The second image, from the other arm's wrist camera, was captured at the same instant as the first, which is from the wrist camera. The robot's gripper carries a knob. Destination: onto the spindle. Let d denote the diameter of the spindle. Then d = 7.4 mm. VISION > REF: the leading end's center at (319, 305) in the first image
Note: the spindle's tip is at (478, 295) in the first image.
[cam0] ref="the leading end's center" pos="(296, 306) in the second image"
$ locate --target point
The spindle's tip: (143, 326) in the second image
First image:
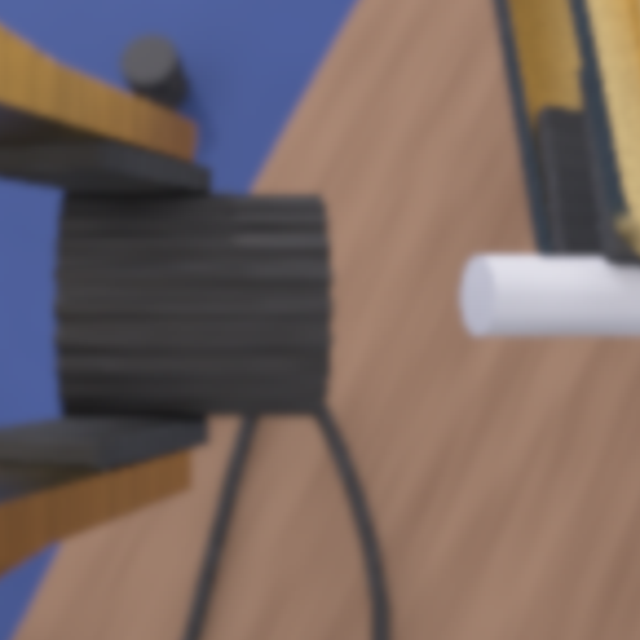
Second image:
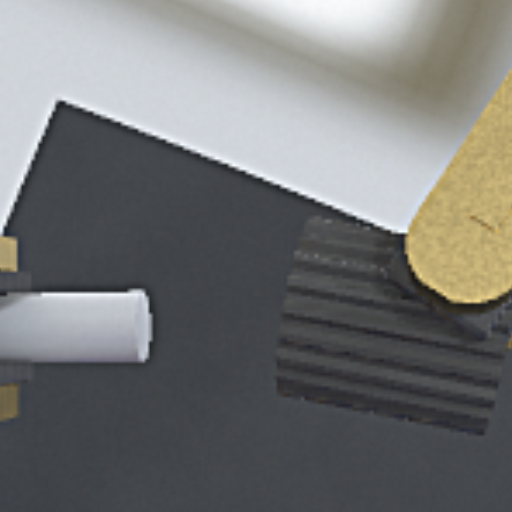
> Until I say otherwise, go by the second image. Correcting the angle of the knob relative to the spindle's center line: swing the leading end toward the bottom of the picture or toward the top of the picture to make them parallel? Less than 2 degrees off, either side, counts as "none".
Down

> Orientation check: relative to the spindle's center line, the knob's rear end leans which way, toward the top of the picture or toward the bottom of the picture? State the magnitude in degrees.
Down, 11 degrees

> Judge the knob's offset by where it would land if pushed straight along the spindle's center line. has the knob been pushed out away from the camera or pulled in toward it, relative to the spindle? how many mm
pushed out away from the camera, 1.8 mm

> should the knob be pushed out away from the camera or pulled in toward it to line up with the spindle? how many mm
pulled in toward the camera, 1.8 mm

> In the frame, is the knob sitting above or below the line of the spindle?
Above

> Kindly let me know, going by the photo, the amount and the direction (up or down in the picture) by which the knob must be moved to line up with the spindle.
Down, 1.9 mm

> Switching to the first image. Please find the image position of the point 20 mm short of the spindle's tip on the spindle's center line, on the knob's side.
(268, 293)

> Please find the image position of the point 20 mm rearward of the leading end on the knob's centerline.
(84, 304)

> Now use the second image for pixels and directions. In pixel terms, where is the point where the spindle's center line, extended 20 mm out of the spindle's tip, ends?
(331, 324)

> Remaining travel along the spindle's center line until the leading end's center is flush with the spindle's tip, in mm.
16.2 mm

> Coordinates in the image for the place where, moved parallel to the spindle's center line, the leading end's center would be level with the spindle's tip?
(146, 308)

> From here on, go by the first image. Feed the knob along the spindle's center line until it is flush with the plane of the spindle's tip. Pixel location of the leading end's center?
(489, 306)
